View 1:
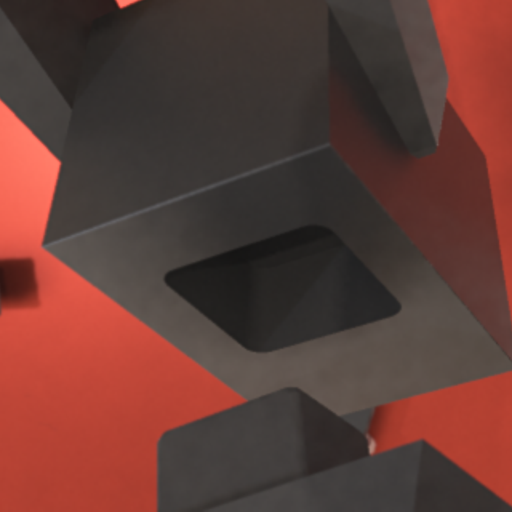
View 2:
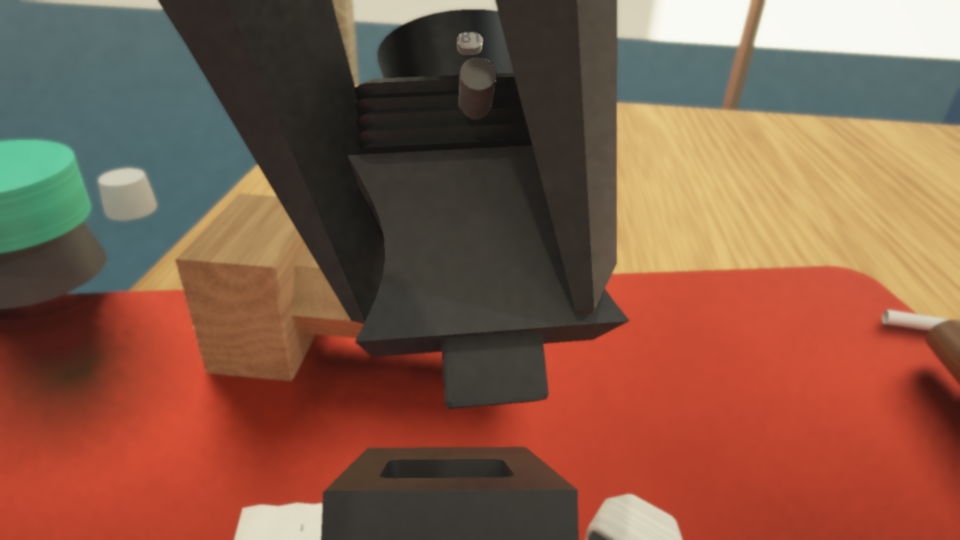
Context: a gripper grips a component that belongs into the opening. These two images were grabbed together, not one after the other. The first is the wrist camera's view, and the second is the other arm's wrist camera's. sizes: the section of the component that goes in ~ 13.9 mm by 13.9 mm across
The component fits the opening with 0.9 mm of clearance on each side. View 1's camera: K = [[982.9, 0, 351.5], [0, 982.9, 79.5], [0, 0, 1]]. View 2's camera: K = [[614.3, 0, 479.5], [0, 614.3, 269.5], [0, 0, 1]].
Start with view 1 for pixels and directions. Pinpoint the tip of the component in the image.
[265, 434]

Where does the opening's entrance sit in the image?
[285, 294]

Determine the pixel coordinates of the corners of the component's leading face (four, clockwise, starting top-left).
[158, 433], [293, 384], [365, 434], [241, 476]

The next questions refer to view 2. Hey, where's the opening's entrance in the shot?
[446, 467]

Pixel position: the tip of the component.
[494, 404]

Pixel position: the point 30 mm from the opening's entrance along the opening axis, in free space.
[449, 236]

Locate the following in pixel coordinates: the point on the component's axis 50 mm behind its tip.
[466, 88]

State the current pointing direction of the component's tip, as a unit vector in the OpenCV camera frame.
[0.08, 0.97, -0.23]

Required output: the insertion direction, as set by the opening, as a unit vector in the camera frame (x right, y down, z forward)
[0.00, 0.99, -0.17]

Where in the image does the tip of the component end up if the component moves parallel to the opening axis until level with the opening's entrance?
[494, 458]

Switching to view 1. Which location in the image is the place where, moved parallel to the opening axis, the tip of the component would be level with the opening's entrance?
[268, 356]

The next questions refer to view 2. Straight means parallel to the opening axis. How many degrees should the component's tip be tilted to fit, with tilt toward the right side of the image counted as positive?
-5°

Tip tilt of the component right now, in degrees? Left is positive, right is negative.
-5°

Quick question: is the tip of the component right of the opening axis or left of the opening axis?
Right

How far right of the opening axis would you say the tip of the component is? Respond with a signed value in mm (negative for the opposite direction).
6.4

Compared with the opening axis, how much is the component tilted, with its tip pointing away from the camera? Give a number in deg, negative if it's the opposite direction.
-4

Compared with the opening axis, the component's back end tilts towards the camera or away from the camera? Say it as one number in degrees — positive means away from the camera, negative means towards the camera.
4

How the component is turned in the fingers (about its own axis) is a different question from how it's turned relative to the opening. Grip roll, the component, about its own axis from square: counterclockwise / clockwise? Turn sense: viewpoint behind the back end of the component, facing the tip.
Counterclockwise

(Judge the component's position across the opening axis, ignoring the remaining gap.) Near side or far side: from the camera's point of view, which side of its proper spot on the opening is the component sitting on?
Far side

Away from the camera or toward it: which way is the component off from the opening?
away
